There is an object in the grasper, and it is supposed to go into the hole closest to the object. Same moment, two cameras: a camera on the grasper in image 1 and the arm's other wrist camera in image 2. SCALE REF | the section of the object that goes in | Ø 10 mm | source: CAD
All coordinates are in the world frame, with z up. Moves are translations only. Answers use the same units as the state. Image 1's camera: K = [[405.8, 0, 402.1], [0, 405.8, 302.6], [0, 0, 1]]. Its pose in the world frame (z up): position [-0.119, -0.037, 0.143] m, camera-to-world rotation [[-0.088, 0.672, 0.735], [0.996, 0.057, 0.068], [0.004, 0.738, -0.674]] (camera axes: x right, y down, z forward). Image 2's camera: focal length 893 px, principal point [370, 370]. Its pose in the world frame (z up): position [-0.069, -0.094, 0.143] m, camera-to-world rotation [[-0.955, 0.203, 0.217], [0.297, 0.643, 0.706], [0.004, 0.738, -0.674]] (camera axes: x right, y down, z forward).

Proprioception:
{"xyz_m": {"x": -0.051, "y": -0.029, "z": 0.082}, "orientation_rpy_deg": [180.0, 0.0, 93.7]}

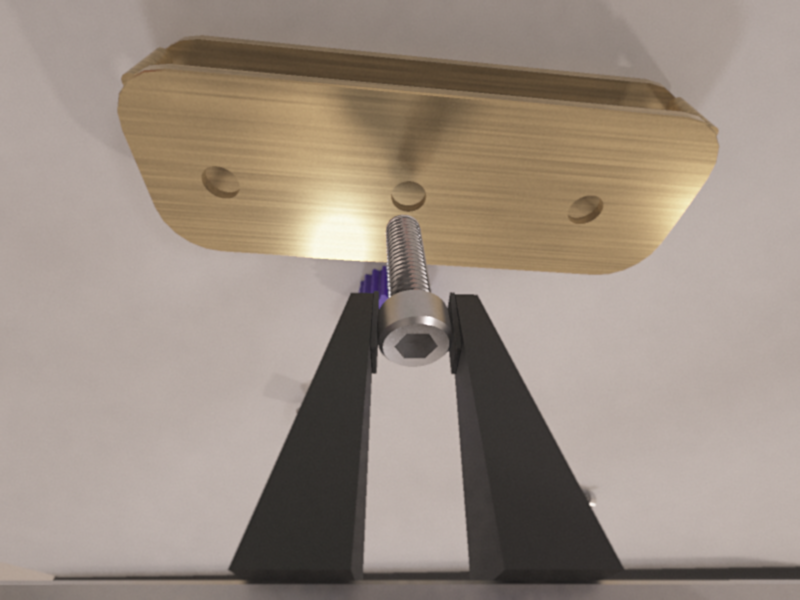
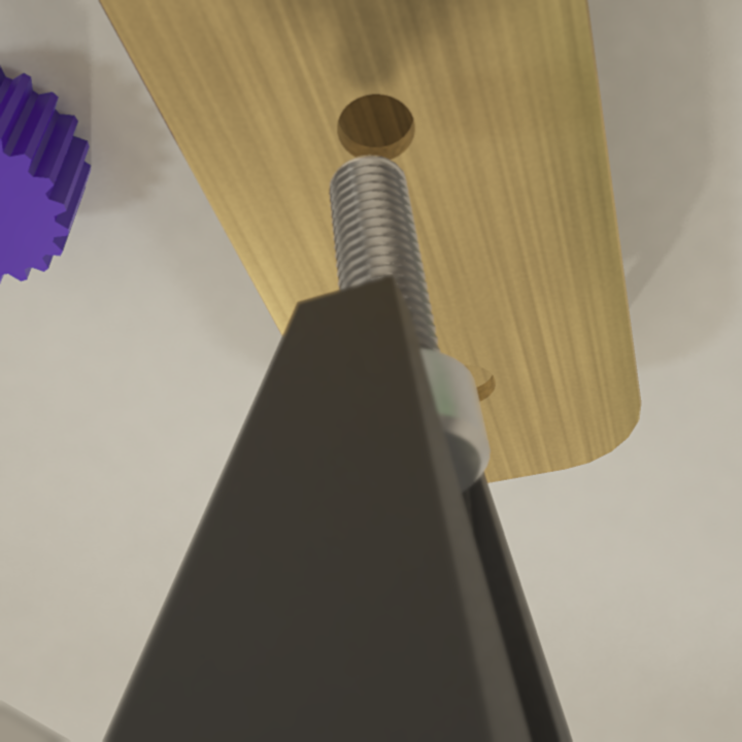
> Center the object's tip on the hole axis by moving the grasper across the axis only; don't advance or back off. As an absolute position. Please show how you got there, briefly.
Now at {"x": -0.051, "y": -0.029, "z": 0.082}
Move by {"x": -0.001, "y": 0.002, "z": 0.000}
x: -0.051 - 0.001 = -0.052
y: -0.029 + 0.002 = -0.027
z: 0.082 + 0.000 = 0.082
Answer: {"x": -0.052, "y": -0.027, "z": 0.082}
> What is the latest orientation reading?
[180.0, 0.0, 93.7]
